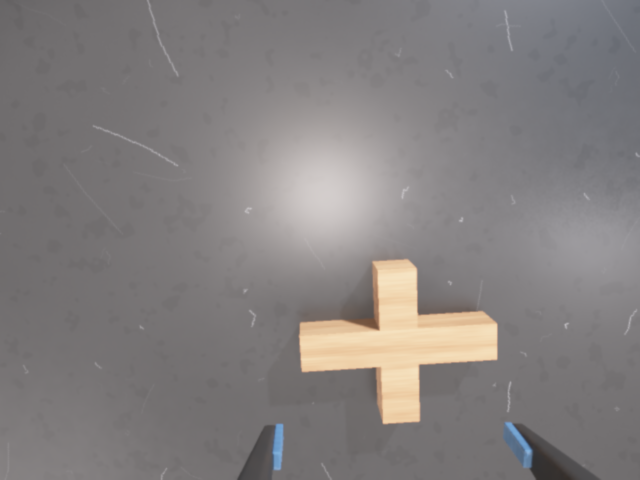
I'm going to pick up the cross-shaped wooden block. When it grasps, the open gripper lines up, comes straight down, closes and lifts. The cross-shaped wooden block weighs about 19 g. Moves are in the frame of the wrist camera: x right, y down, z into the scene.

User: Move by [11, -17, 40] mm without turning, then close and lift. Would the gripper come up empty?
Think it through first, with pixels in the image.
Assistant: Open fingertips: [317, 350] and [492, 350]
Their height above the table: 12 mm
Way in: a finger hits the cross-shaped wooden block at [312, 348].
Answer: Yes.

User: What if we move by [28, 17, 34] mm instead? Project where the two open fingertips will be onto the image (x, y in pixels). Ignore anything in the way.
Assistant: [358, 439] and [538, 437]

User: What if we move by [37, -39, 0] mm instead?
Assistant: [395, 312] and [613, 312]

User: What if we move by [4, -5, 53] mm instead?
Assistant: [301, 372] and [465, 371]
